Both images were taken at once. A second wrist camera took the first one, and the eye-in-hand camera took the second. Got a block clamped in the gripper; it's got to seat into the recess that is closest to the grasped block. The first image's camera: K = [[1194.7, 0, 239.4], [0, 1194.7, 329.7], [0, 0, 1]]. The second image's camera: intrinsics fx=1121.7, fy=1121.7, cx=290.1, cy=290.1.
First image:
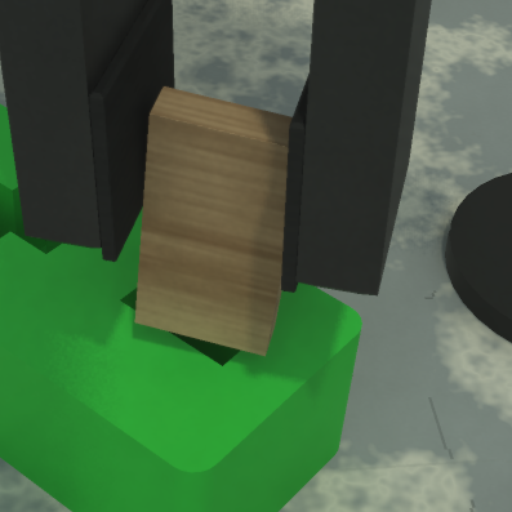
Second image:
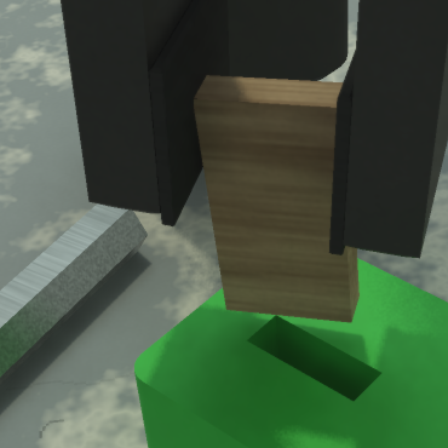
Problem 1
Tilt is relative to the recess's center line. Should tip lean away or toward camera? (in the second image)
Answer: away

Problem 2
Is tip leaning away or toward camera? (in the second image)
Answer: toward

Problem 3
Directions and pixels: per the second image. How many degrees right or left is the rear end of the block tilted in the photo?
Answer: 3° left.

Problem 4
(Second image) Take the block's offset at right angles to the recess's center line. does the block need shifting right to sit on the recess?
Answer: yes

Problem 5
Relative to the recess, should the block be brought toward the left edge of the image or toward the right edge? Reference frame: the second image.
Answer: It should be brought toward the right edge.

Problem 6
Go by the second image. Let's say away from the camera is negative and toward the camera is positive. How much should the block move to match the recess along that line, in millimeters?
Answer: +5.3 mm

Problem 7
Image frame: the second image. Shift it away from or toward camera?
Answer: Toward

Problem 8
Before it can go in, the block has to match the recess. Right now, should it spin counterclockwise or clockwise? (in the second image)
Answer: clockwise

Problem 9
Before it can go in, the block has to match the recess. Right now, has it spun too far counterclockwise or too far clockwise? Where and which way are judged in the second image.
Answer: counterclockwise
